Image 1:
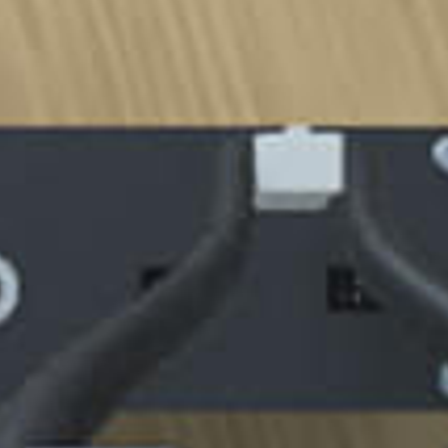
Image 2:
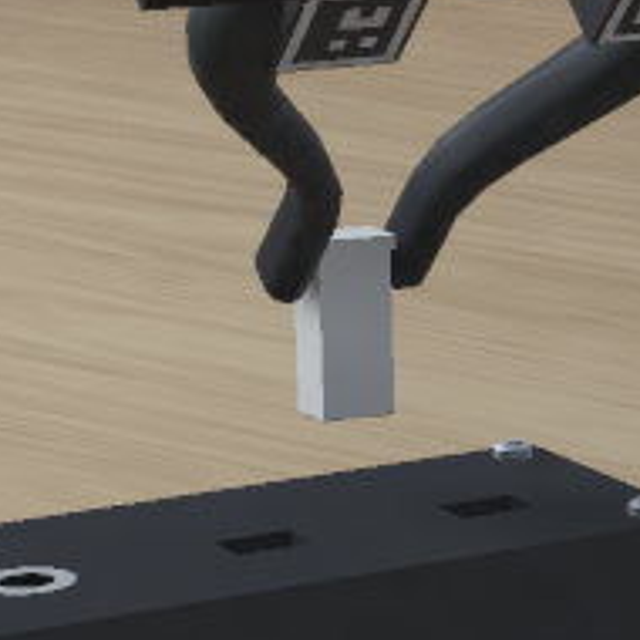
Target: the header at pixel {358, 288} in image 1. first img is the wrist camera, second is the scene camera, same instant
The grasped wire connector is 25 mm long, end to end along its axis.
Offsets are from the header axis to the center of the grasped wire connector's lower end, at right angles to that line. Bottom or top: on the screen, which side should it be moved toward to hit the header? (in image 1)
bottom

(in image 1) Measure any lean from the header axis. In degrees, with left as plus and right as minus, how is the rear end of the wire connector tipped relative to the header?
-1.9°

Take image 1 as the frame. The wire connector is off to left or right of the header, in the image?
Left

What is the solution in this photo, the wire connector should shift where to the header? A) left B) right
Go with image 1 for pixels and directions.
B

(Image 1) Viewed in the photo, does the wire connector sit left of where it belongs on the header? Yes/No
Yes
